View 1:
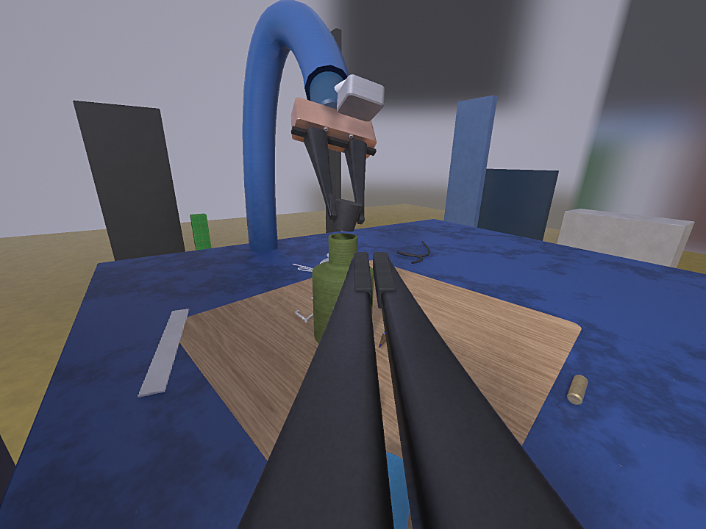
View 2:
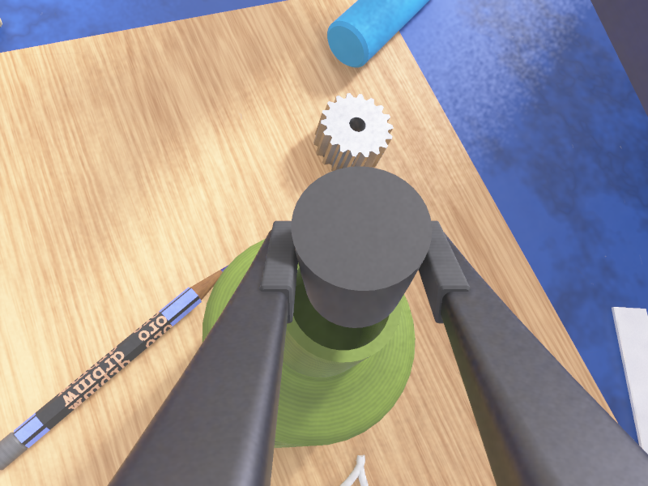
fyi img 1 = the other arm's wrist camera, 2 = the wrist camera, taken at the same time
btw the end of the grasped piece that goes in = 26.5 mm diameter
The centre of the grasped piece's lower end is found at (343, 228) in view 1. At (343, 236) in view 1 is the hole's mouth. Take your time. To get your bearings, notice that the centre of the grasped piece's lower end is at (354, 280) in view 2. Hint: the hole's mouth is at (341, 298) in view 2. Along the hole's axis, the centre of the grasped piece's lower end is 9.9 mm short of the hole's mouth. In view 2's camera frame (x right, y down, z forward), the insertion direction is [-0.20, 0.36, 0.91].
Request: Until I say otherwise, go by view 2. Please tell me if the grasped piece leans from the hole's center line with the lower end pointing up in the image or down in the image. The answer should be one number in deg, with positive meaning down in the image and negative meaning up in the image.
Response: 5
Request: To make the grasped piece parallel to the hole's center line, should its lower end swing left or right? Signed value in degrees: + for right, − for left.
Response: -11
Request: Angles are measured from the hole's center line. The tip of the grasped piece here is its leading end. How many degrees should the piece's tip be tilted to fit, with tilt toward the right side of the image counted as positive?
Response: -11°
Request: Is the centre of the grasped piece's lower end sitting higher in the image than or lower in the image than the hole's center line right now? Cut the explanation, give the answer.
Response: higher
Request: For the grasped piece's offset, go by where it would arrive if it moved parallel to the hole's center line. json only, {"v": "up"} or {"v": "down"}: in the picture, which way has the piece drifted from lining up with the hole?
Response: {"v": "up"}
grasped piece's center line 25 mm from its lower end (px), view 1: (348, 206)
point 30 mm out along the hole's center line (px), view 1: (343, 209)
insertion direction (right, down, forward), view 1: [-0.02, 0.94, 0.33]
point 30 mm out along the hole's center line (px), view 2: (373, 260)
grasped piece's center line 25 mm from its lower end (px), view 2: (360, 234)
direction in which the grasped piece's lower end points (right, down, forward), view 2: [0.00, 0.44, 0.90]
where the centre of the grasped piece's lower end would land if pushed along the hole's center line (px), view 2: (344, 291)
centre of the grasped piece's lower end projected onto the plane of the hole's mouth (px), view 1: (343, 237)
